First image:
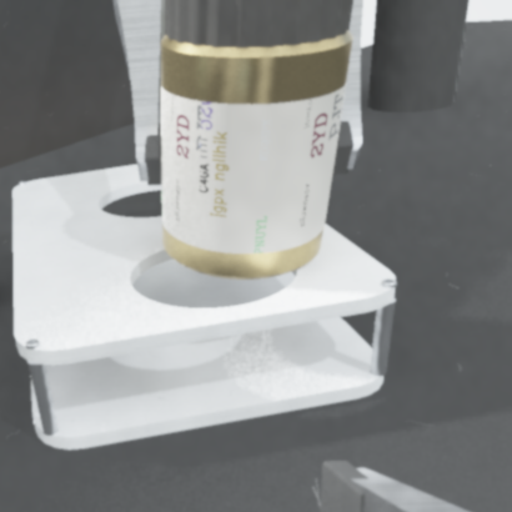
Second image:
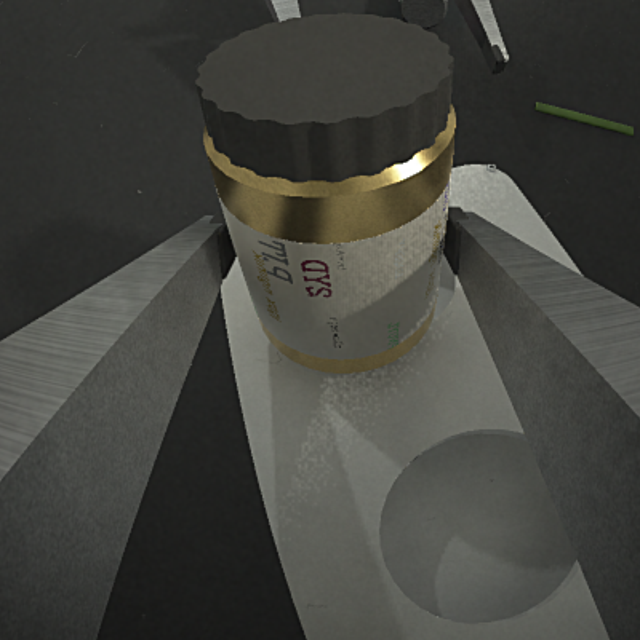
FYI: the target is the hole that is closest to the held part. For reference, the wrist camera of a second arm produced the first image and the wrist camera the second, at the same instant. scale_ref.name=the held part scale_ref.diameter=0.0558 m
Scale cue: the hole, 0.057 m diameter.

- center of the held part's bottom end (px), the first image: [239, 244]
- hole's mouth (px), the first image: [211, 270]
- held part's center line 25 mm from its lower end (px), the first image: [244, 176]
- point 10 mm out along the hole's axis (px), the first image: [210, 243]
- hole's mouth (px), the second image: [375, 264]
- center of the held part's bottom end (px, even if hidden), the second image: [346, 298]
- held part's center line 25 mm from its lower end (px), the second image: [340, 245]
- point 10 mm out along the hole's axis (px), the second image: [377, 246]
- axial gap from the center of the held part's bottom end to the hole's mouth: 2.9 mm
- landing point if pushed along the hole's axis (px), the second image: [346, 303]
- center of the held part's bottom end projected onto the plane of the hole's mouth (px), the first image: [239, 252]
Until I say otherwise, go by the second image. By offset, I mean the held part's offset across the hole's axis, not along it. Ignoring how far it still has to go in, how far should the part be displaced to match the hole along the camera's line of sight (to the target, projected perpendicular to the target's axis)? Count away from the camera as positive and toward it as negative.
+16.3 mm
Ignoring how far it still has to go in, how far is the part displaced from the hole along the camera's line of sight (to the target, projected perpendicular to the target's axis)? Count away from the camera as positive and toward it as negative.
-16.3 mm
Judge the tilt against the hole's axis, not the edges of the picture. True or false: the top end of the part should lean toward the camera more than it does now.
True
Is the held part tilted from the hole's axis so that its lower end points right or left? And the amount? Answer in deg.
4.4° right
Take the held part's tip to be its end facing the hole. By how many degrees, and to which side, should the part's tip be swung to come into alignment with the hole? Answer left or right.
4.4 degrees, left
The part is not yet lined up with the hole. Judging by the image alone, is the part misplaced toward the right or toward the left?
Toward the left
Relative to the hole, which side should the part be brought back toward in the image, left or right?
Right
